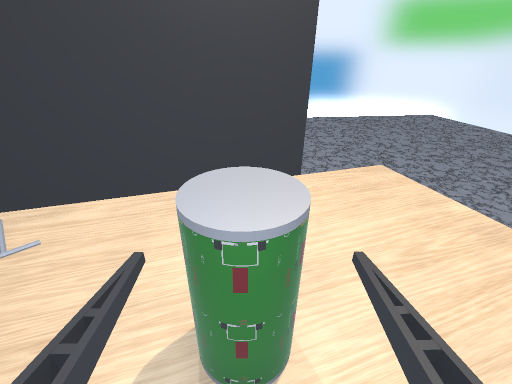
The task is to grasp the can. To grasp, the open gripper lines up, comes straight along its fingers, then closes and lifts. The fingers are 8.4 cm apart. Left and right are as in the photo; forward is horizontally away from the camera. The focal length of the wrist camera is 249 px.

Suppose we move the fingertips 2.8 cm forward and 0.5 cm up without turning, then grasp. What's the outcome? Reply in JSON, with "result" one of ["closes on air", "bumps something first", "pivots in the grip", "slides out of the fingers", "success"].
{"result": "success"}

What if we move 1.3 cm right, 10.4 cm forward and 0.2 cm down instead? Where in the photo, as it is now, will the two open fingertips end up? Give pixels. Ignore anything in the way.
[215, 164] and [323, 165]

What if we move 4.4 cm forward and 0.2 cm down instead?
[176, 204] and [325, 204]

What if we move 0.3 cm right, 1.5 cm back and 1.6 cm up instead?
[125, 251] and [386, 250]

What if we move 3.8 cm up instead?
[121, 167] and [375, 168]

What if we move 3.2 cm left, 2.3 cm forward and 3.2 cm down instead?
[114, 272] and [269, 271]

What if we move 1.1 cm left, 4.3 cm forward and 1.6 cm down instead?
[160, 225] and [303, 225]

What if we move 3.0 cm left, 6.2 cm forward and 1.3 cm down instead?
[140, 204] and [270, 205]

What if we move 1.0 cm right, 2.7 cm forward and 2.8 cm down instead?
[191, 262] and [343, 261]
